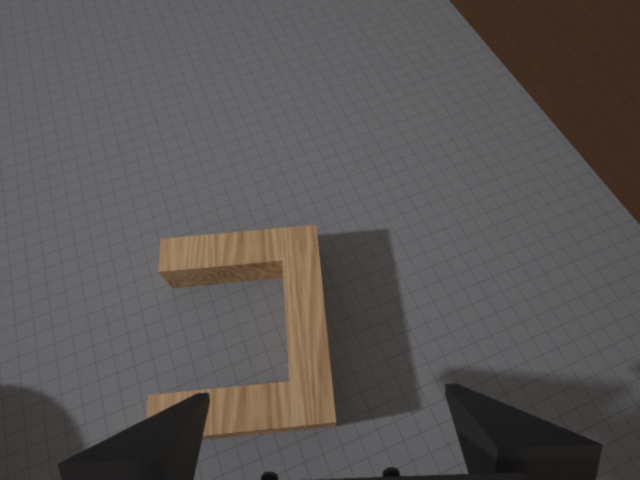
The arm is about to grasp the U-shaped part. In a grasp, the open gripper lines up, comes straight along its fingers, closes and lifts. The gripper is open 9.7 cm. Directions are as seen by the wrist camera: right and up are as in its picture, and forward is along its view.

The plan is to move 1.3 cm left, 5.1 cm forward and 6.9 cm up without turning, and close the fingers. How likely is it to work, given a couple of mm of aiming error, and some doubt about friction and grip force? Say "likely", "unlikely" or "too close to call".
unlikely

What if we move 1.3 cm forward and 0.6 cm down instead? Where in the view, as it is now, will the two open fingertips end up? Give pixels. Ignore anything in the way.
[216, 399] and [436, 391]

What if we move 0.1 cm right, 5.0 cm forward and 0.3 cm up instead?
[234, 357] and [419, 350]

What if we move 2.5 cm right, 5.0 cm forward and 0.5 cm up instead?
[279, 354] and [465, 347]

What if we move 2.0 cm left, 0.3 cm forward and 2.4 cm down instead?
[163, 451] and [395, 443]

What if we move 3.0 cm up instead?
[209, 325] and [445, 316]

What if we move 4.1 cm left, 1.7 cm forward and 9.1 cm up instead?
[128, 182] and [344, 174]

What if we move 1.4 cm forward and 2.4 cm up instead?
[217, 330] and [436, 322]

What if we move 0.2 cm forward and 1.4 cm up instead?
[211, 361] and [443, 353]
